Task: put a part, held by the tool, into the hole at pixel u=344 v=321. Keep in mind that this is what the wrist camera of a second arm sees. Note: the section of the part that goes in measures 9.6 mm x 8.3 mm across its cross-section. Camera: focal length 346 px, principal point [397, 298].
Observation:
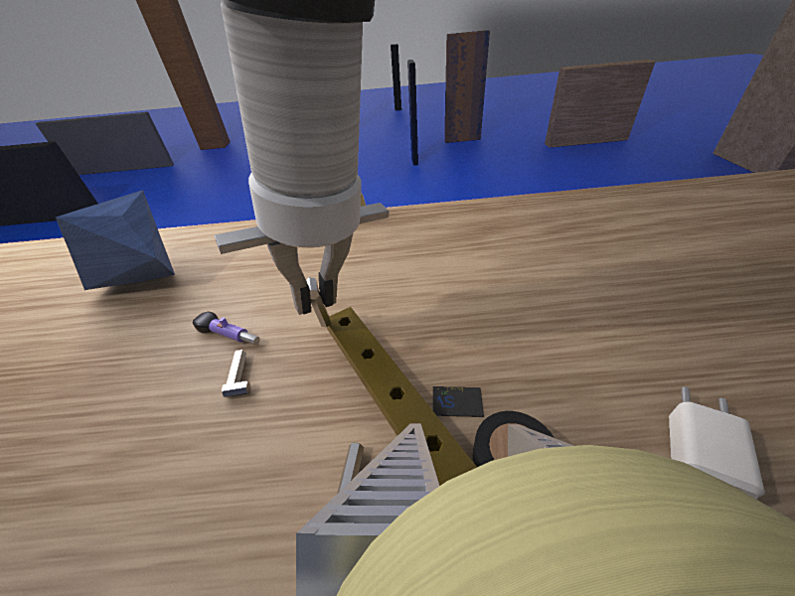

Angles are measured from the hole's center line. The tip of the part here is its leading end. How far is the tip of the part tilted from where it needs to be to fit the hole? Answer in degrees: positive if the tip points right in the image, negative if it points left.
+5°
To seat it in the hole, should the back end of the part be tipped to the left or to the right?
right
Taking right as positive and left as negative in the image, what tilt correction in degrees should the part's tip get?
-5°
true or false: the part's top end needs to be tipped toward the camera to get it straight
true
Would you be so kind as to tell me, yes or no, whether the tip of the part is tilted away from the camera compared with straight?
No
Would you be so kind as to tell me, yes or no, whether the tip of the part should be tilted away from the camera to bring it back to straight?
Yes
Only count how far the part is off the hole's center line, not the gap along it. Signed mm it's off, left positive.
14.8 mm
